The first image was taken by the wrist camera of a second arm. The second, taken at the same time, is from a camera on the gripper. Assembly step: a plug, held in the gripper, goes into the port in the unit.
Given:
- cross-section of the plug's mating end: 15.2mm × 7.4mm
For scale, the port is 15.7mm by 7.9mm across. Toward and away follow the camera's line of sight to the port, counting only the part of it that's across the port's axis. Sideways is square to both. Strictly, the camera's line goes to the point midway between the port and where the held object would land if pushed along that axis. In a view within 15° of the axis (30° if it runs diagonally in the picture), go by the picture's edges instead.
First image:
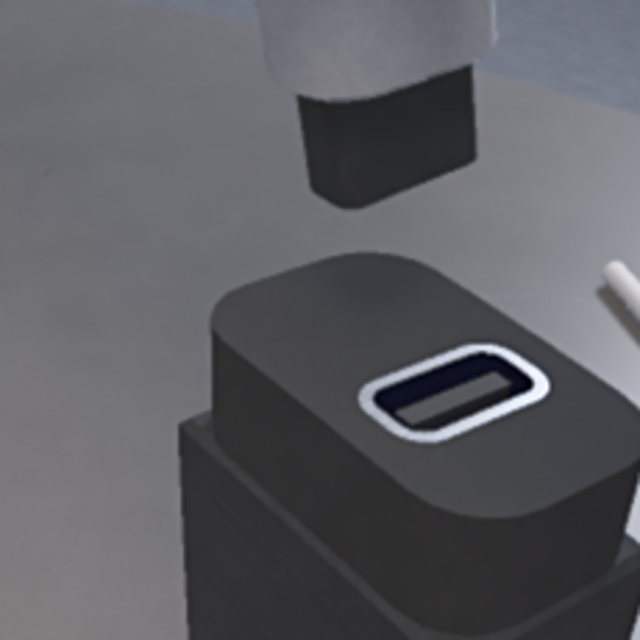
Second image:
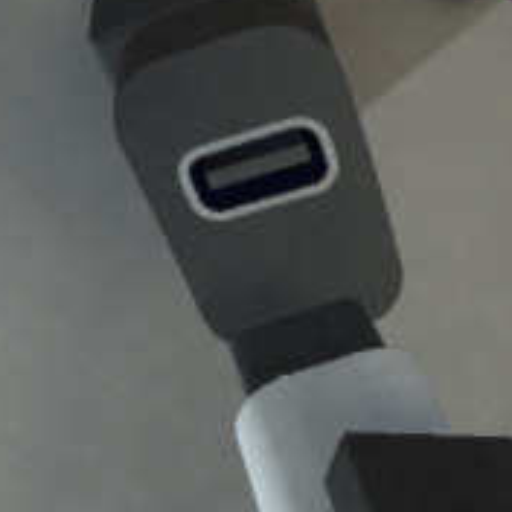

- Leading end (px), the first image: (394, 172)
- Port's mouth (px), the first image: (455, 390)
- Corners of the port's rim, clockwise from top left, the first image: (360, 395), (488, 346), (546, 386), (417, 440)
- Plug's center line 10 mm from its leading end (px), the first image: (384, 72)
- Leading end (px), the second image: (299, 338)
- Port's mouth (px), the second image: (258, 169)
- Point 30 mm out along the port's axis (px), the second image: (289, 331)
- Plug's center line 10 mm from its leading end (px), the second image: (327, 400)
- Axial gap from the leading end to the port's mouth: 17.0 mm
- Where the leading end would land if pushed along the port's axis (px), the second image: (283, 251)
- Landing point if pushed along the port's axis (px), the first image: (381, 330)
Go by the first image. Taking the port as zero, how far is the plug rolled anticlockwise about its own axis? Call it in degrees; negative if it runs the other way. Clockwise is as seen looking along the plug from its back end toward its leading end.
-3.7
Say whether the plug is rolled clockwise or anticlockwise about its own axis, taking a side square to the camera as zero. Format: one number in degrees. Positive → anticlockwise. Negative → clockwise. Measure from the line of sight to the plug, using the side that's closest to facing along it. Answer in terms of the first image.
33.6
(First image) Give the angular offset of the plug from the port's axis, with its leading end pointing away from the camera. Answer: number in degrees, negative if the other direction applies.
4.9
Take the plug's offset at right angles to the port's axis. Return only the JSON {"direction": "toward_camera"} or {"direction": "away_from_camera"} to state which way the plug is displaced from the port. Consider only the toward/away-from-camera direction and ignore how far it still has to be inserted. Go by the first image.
{"direction": "away_from_camera"}
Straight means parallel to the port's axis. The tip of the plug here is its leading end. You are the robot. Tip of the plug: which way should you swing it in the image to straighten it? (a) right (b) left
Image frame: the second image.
a
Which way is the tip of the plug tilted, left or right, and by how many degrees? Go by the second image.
Left, 10.0 degrees
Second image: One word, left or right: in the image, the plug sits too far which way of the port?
right
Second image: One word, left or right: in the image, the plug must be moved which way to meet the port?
left
